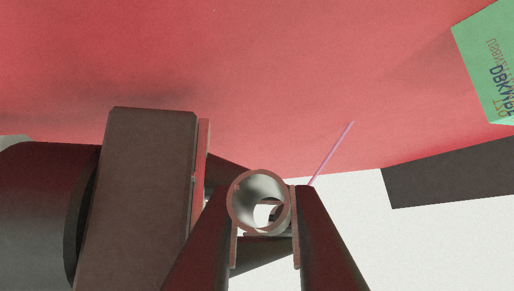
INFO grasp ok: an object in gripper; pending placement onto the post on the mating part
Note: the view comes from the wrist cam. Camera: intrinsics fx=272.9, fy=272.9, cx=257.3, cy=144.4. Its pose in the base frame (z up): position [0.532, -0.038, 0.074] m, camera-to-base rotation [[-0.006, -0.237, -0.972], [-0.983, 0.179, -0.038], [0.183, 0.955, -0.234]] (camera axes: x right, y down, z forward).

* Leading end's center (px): (270, 214)
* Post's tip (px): (289, 216)
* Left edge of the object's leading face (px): (249, 214)
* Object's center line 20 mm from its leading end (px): (266, 209)
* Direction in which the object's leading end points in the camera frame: [0.12, 0.33, 0.94]
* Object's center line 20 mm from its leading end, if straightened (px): (271, 209)

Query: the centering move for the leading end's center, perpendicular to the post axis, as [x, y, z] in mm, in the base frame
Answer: [0.2, -9.9, 2.2]

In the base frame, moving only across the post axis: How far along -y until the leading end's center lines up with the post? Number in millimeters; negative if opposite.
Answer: 9.9

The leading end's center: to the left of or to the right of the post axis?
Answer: Left

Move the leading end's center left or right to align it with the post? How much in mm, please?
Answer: 10.1 mm right

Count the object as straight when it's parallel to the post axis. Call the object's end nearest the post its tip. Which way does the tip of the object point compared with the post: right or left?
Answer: Right

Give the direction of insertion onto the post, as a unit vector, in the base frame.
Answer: [-1.00, 0.00, 0.10]

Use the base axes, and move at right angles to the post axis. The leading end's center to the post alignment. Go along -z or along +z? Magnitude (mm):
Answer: 2.2 mm +z

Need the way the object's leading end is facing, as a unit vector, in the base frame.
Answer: [-0.99, -0.10, 0.11]
